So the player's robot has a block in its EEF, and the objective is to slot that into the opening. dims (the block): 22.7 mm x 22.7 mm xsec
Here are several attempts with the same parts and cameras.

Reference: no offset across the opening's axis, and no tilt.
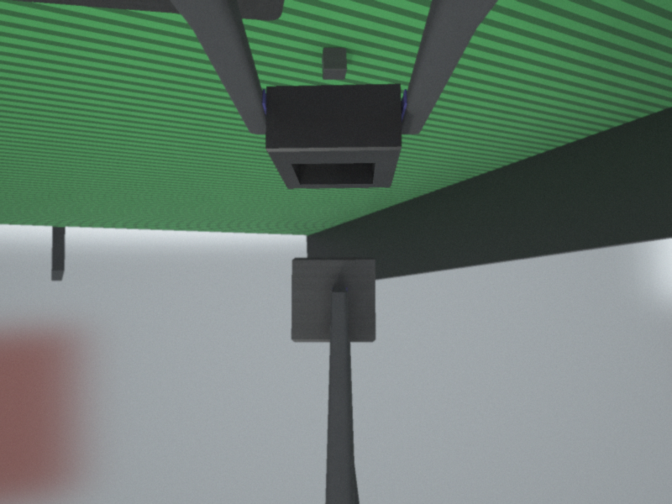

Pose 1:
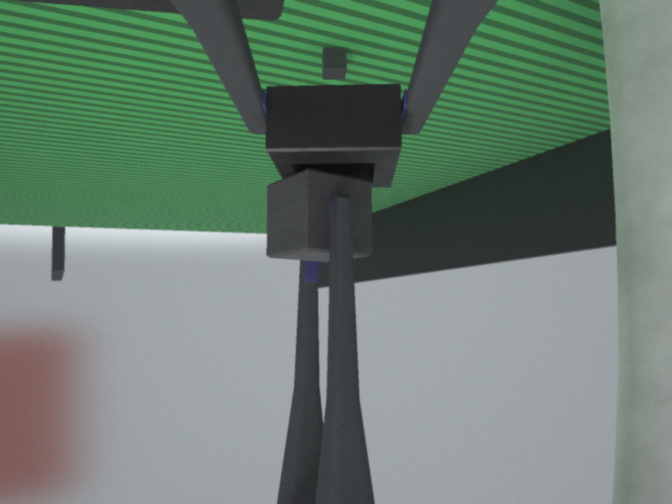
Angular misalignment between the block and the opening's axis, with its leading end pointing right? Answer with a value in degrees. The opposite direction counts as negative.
0
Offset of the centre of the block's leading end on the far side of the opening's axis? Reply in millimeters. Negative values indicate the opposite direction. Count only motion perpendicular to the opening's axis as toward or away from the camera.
2.0

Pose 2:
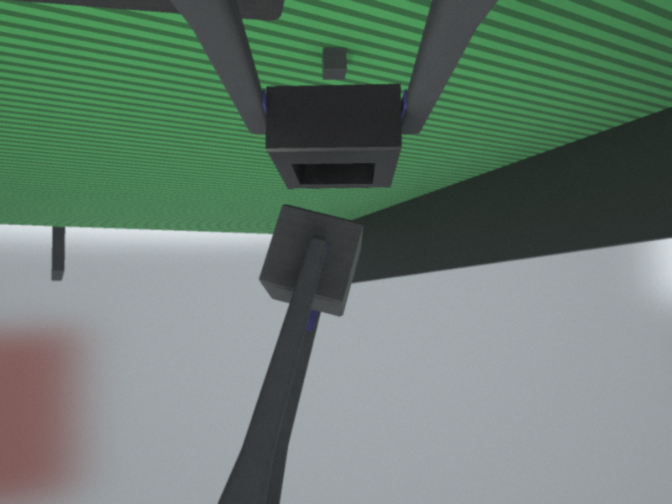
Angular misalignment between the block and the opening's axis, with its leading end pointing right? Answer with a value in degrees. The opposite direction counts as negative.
15
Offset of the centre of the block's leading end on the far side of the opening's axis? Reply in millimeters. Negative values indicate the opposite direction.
-2.7

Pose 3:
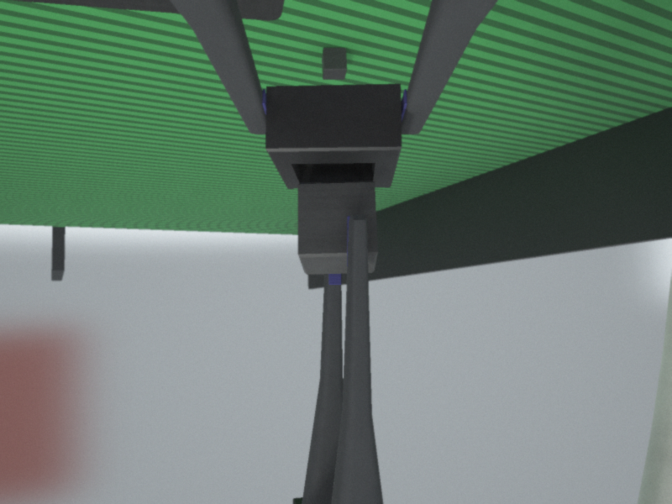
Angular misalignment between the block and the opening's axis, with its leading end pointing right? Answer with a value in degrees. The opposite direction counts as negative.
-1
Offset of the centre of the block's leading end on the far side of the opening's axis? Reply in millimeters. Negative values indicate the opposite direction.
8.9

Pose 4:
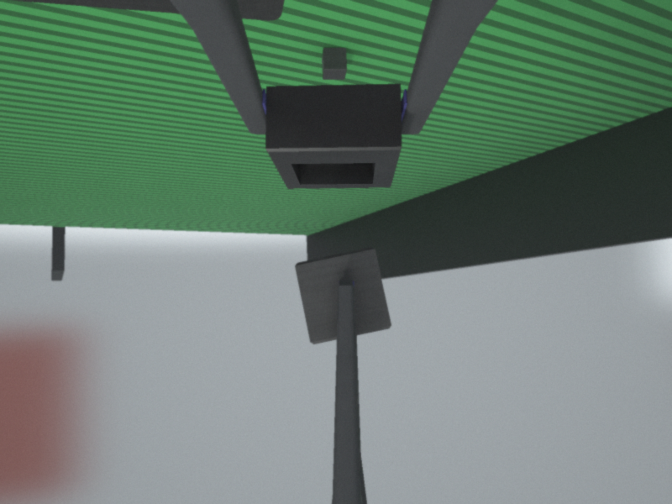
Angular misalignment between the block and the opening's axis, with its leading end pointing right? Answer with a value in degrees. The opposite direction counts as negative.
-12
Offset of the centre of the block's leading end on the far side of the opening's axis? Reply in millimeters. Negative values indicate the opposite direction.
1.9

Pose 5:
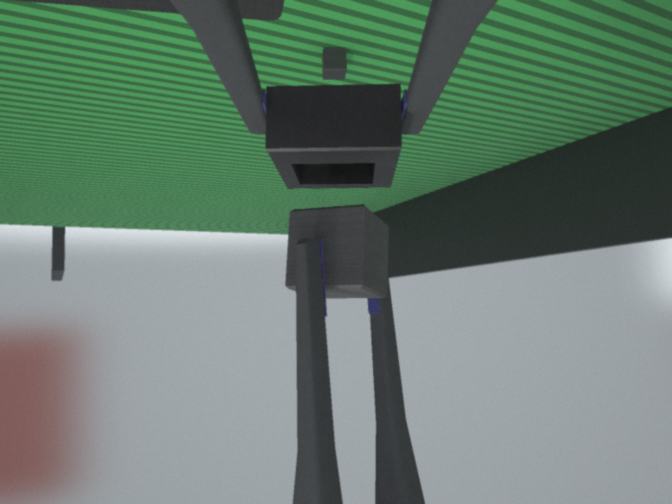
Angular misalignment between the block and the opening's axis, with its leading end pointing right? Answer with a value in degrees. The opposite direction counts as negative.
2
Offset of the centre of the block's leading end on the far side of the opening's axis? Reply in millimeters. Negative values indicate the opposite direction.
0.1
